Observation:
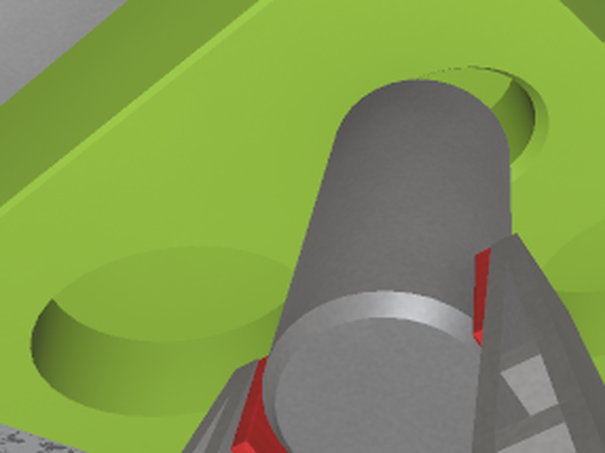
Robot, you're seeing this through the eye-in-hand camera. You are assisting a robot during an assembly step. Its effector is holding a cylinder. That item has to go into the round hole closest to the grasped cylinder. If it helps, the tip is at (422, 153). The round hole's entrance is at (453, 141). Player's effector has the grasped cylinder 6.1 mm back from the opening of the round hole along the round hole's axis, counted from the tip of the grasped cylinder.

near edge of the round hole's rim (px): (439, 79)
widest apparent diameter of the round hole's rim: 176 px
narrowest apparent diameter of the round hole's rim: 119 px
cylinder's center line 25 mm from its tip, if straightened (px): (449, 272)

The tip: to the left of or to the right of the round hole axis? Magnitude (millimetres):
6 mm left

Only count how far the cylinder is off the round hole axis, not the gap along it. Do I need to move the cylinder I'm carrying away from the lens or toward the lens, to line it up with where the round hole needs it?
I need to move it away from the lens.

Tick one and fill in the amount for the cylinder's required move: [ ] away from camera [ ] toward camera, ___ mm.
Away from camera, 6 mm

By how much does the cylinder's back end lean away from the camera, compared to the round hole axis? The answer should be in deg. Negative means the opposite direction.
-19

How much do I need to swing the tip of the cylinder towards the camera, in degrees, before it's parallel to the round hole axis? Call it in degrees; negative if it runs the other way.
+19

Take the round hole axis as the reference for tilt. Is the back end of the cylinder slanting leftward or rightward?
It slants leftward.

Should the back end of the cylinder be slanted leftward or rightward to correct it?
It should be slanted rightward.
